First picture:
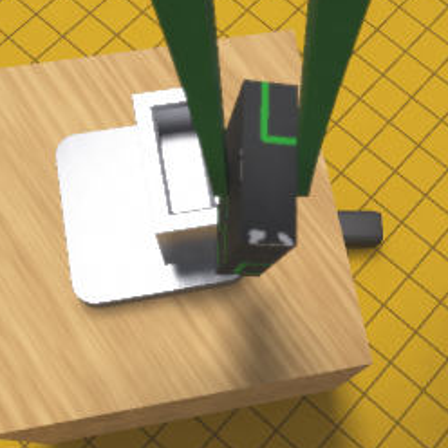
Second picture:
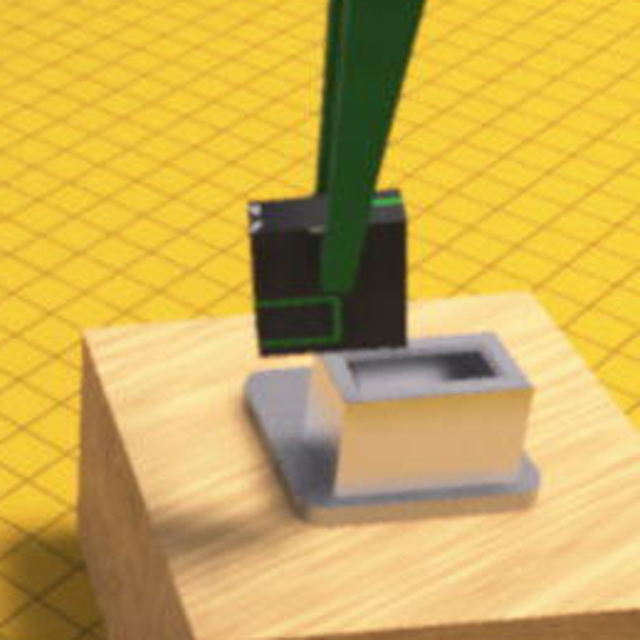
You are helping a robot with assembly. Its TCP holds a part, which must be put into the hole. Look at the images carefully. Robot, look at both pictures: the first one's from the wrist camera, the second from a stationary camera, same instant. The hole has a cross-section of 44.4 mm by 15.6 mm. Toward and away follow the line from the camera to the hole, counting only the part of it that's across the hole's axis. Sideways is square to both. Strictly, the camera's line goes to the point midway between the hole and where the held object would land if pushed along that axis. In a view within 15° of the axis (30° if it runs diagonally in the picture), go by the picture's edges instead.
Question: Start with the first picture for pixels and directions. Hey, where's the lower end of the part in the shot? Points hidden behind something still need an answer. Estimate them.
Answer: (238, 212)
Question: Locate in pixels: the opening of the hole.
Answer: (182, 156)
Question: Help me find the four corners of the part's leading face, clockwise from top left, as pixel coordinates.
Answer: (218, 149), (261, 152), (258, 276), (215, 274)
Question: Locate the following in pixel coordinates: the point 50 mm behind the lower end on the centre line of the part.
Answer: (269, 163)
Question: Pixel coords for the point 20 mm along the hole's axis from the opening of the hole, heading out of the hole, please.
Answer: (178, 129)
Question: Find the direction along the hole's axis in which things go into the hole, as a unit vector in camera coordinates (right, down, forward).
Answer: [-0.05, 0.25, 0.97]
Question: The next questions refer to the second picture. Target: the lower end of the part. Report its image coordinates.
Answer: (329, 336)
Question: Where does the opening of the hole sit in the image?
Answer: (422, 365)
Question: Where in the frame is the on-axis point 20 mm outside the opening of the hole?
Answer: (429, 314)
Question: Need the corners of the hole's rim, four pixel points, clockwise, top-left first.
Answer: (346, 357), (480, 345), (499, 373), (362, 385)
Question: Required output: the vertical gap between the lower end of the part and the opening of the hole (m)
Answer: 0.026 m
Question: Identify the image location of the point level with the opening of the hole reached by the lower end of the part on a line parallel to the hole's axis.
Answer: (321, 402)
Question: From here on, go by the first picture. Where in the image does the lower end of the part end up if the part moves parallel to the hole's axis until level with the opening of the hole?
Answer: (237, 238)
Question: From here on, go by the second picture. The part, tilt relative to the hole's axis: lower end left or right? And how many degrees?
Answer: Right, 5.5 degrees
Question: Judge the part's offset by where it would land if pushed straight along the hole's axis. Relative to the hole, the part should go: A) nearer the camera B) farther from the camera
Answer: B
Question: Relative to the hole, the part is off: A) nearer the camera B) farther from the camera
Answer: A
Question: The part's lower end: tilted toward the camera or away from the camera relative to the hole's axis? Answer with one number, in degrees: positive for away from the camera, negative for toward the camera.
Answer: 9.8
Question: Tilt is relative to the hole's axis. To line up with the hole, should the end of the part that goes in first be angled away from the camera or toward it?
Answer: toward
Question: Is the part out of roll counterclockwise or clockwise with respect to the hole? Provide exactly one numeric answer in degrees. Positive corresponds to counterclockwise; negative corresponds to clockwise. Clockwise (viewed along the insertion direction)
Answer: -11.1
